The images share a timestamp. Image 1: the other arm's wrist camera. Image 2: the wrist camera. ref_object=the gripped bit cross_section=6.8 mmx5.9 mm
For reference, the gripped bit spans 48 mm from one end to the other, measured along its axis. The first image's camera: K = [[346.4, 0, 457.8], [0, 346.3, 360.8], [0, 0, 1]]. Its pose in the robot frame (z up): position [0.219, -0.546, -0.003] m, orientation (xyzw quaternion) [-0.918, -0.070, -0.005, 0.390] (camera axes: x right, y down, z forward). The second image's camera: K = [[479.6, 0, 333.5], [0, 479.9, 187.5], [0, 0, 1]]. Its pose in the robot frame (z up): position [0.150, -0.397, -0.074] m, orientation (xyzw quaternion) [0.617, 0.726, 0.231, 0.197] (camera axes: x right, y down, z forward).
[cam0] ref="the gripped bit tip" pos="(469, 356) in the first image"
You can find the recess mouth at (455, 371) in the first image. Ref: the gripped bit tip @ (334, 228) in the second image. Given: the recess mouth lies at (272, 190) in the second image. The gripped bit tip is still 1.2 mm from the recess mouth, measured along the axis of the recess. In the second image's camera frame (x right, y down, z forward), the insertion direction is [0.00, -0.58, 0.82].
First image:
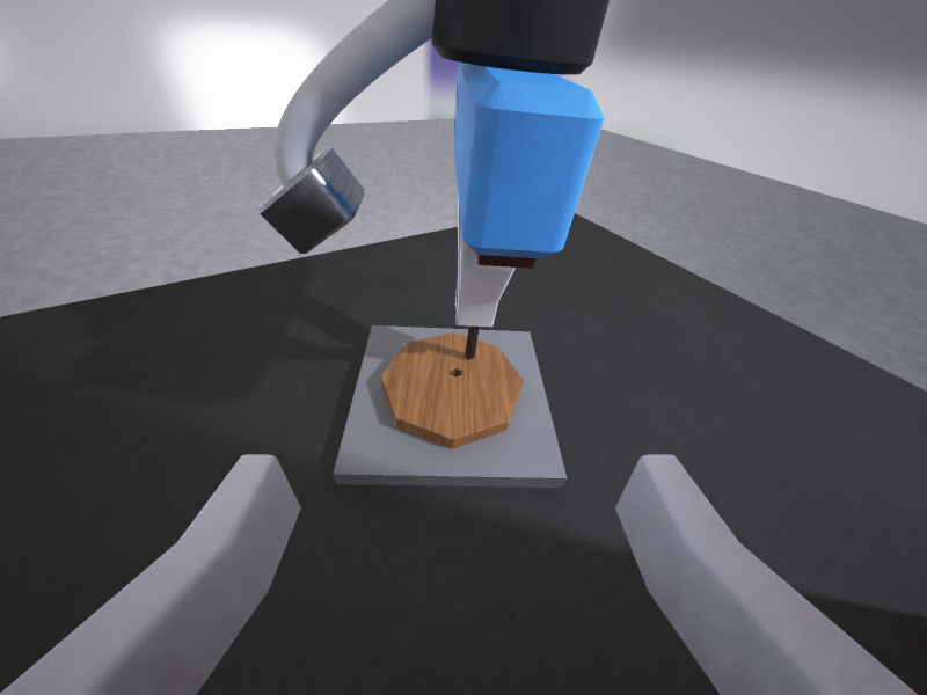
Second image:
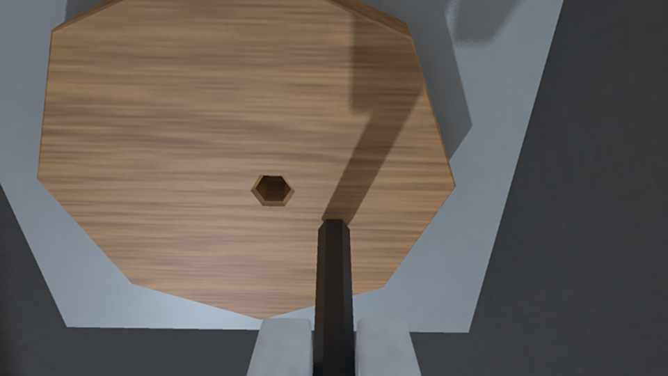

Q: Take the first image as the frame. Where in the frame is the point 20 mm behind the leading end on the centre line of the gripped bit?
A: (473, 331)

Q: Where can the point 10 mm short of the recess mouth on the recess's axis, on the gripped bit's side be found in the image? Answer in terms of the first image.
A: (456, 359)

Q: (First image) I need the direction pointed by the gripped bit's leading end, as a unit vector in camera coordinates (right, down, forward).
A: [-0.09, 0.71, 0.69]

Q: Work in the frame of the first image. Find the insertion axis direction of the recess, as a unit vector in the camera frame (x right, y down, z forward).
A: [-0.06, 0.72, 0.70]

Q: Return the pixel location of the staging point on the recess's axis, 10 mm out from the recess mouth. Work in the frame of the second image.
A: (267, 221)

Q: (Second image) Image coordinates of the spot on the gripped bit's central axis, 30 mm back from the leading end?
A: (334, 349)

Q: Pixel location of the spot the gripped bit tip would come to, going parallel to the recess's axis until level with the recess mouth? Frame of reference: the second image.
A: (334, 224)

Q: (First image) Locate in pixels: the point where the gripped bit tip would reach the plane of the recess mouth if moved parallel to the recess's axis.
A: (469, 357)

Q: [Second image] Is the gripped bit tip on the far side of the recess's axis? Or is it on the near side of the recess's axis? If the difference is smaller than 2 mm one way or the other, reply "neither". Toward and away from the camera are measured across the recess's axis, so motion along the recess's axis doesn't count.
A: far side

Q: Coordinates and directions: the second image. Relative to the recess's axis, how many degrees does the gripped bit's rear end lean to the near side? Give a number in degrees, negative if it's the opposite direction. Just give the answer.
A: -1
